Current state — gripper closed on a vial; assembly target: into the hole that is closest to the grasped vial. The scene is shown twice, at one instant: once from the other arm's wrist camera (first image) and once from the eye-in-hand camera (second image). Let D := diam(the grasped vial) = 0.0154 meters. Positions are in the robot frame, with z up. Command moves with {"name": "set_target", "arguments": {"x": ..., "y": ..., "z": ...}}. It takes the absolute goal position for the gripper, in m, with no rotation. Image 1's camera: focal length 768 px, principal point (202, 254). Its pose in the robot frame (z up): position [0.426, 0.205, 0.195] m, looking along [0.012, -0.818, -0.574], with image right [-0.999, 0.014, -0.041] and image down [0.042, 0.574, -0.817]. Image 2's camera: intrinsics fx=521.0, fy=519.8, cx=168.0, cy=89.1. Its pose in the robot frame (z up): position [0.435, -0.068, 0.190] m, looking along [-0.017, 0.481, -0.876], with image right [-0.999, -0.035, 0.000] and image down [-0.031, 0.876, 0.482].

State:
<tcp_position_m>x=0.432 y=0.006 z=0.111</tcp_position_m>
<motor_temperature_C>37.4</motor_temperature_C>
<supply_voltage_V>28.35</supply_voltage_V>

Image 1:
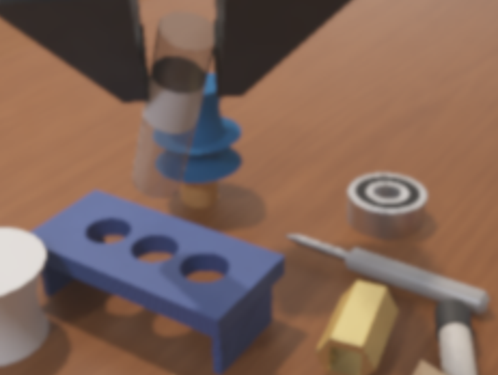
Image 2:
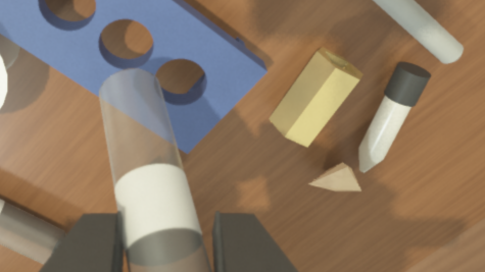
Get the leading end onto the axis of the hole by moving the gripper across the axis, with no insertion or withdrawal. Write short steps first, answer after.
Now at x=0.432 y=0.006 z=0.111
Move by x=0.003 y=0.000 z=0.000
x: 0.432 + 0.003 = 0.435
y: 0.006 + 0.000 = 0.006
z: 0.111 + 0.000 = 0.111
Answer: {"name": "set_target", "arguments": {"x": 0.435, "y": 0.006, "z": 0.111}}

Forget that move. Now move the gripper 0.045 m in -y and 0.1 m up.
{"name": "set_target", "arguments": {"x": 0.432, "y": -0.039, "z": 0.211}}
